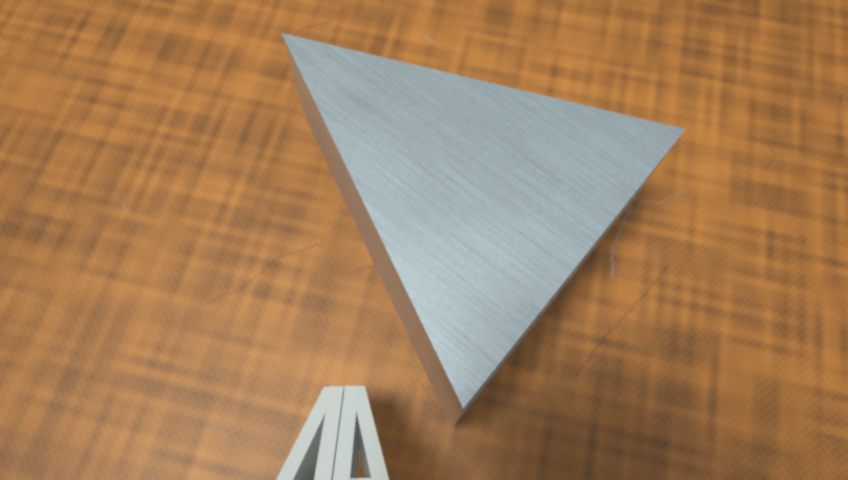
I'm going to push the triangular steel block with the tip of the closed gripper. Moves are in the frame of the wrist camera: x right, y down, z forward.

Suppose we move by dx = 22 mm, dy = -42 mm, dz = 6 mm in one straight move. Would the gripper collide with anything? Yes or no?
Yes

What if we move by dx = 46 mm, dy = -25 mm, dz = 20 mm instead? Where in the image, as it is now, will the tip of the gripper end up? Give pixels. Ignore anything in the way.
(598, 247)

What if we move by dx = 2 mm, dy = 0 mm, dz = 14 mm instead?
(365, 383)

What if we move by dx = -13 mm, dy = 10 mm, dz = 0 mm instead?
(263, 467)
